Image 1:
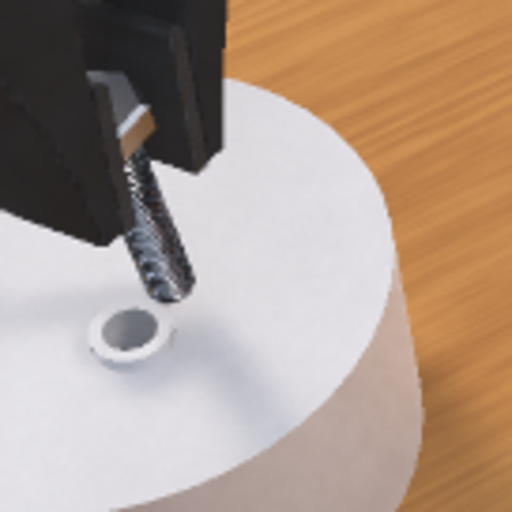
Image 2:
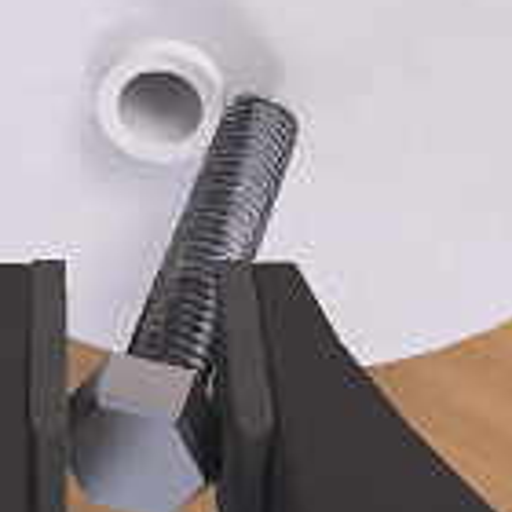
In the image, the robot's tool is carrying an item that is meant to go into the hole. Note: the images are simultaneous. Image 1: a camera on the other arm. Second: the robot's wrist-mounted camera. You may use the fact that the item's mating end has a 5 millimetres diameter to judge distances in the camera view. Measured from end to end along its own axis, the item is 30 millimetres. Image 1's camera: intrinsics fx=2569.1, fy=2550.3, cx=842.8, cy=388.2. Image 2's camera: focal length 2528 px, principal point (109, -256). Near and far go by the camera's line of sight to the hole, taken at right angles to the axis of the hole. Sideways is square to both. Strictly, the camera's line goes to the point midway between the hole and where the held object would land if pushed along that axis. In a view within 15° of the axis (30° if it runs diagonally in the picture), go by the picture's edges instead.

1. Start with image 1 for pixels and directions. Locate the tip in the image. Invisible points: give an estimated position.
(170, 283)
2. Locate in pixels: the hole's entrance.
(129, 329)
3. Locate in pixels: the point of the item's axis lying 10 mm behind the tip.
(147, 228)
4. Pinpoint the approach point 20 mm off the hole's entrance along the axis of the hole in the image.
(84, 184)
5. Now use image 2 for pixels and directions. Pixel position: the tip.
(261, 123)
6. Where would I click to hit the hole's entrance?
(160, 107)
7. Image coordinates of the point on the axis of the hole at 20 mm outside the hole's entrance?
(125, 300)
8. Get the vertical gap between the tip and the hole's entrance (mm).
0.6
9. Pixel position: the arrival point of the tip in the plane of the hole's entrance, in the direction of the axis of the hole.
(261, 118)
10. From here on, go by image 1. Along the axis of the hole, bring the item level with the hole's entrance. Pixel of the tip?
(171, 287)
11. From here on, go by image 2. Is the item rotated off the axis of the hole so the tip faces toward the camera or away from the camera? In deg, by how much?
6° toward
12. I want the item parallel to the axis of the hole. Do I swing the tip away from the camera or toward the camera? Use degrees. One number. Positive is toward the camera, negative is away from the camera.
-6
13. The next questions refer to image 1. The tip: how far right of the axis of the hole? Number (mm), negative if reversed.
4.9
